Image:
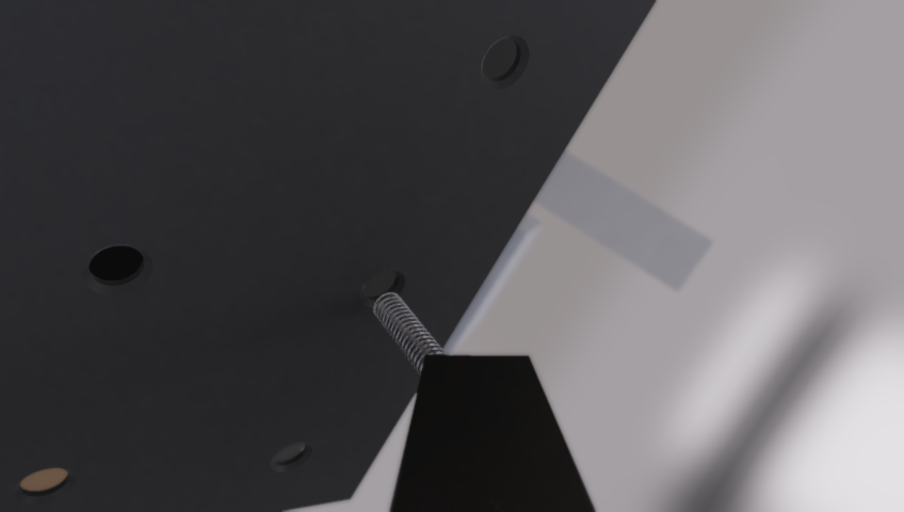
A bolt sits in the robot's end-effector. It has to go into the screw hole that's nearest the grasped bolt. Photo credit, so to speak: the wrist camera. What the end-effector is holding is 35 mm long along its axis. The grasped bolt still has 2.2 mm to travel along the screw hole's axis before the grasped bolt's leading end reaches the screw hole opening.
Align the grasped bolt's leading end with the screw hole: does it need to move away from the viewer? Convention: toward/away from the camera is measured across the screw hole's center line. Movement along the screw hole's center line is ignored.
No
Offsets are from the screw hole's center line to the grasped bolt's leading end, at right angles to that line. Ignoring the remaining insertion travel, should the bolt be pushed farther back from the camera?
No.
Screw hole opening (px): (383, 288)
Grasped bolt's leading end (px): (386, 304)
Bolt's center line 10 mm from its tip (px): (413, 339)
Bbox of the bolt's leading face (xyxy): [372, 291, 400, 316]
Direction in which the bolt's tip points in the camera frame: [-0.48, -0.48, 0.73]
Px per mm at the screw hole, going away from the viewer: 4.0
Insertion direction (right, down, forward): [-0.49, -0.60, 0.63]
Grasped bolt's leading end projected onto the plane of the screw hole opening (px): (380, 295)
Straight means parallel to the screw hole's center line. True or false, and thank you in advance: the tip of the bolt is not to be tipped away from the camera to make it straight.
True
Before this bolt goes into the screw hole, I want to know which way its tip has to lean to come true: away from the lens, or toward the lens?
Toward the lens
